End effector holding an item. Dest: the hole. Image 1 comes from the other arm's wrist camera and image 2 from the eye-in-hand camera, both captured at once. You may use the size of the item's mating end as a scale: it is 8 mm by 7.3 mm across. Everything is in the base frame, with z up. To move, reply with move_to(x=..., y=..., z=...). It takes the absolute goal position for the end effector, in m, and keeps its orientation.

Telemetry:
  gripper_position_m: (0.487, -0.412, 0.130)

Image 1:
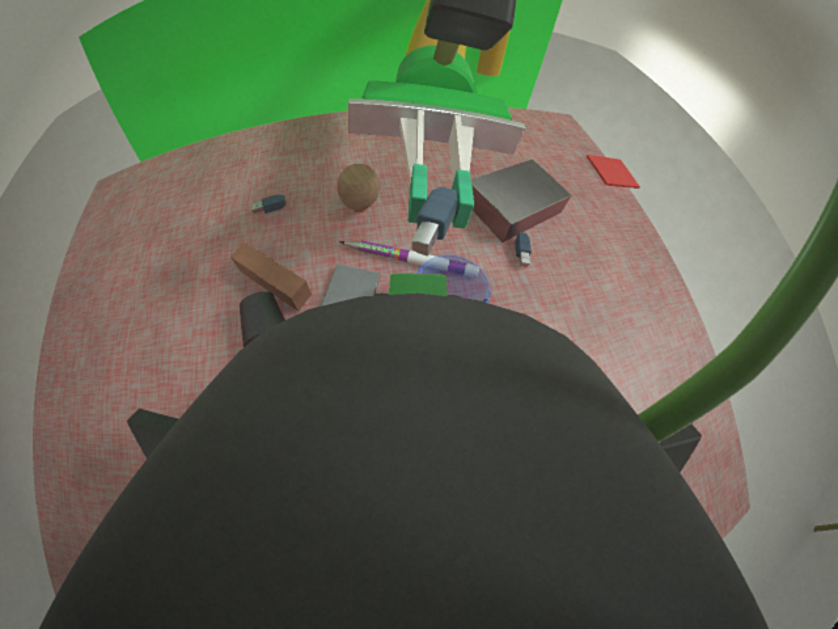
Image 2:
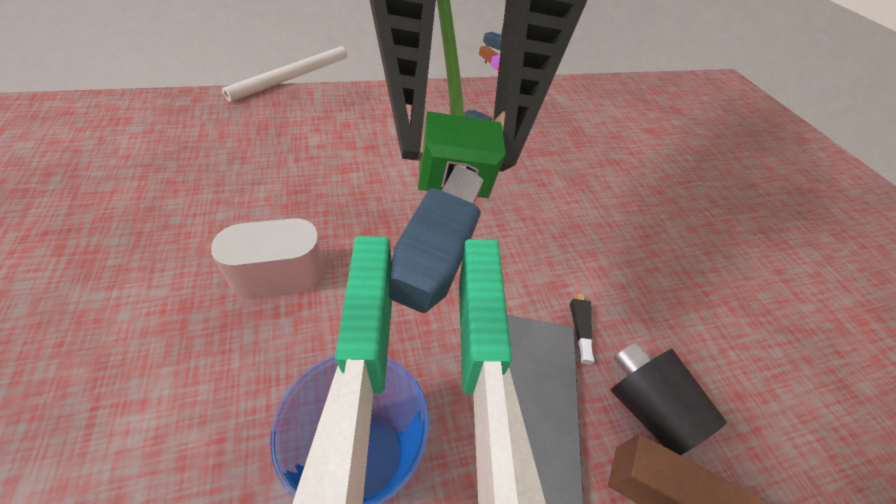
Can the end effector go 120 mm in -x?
move_to(x=0.367, y=-0.412, z=0.130)
